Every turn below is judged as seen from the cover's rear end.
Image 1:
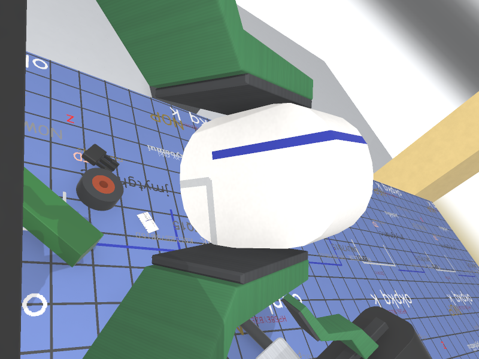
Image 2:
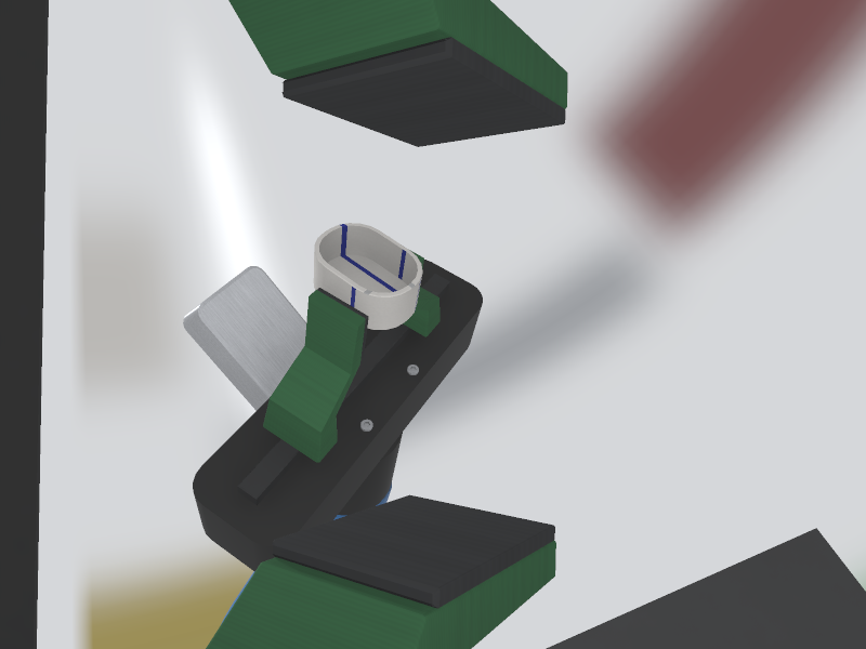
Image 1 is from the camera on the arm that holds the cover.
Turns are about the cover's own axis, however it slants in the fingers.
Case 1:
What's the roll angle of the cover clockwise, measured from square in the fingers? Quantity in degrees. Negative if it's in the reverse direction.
-7
